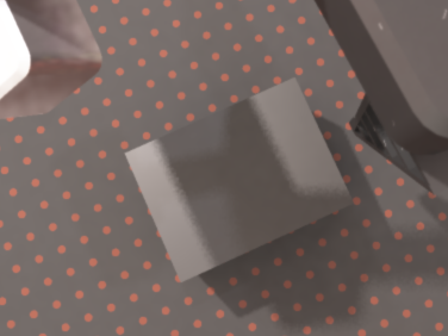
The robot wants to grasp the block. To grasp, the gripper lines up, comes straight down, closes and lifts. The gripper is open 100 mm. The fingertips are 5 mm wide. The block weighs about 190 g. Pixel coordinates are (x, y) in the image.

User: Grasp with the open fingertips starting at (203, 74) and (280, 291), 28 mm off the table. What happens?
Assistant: It's held firmly, and lifts cleanly.
